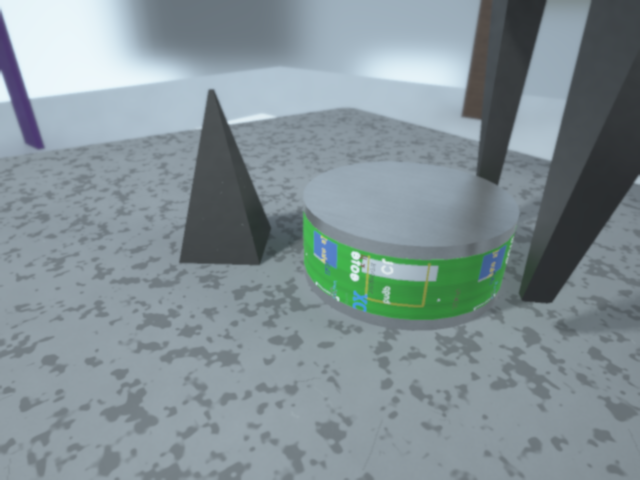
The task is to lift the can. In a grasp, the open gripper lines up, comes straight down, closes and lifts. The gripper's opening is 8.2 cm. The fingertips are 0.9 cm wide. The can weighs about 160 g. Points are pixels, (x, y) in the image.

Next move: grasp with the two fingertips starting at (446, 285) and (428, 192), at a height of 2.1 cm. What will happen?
A finger hits the can on the way in.
